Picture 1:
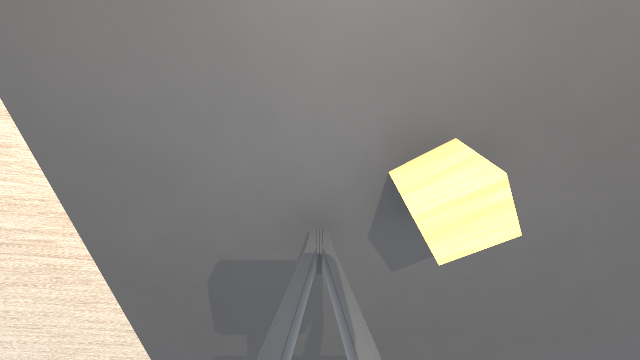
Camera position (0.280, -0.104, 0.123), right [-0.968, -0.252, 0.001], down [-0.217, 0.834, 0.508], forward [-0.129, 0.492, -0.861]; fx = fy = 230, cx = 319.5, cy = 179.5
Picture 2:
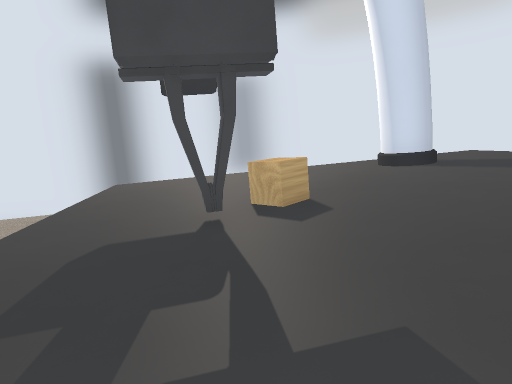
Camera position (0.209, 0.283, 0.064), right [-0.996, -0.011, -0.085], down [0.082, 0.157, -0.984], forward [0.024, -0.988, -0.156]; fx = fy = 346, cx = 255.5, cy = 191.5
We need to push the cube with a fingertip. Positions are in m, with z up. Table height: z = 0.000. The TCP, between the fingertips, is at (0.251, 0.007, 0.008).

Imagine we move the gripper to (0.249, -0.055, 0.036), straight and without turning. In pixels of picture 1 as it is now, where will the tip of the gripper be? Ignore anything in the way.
(358, 186)

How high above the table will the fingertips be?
0.036 m

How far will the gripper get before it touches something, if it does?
All the way
